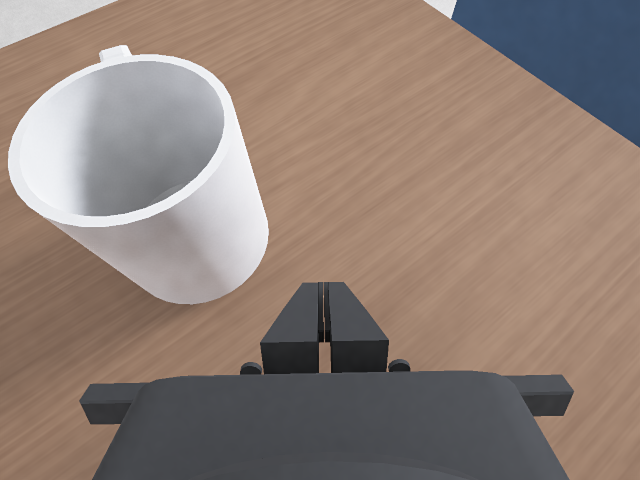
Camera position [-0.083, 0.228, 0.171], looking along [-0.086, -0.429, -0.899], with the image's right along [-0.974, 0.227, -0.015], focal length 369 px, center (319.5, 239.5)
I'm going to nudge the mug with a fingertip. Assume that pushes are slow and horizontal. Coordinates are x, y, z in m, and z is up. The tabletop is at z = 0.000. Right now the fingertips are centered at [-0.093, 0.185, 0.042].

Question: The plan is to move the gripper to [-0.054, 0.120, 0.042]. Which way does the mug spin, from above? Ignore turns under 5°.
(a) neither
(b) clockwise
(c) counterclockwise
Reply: c

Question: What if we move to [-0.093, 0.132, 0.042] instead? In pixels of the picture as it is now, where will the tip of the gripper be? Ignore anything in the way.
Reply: [294, 173]

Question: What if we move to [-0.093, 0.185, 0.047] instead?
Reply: [323, 282]
